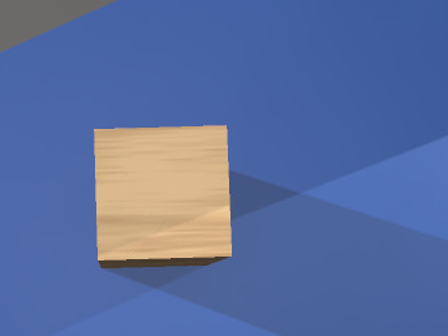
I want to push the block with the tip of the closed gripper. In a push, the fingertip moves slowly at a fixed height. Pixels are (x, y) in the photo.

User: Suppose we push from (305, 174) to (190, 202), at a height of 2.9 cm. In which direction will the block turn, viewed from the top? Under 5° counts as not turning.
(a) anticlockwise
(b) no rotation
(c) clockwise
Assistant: b
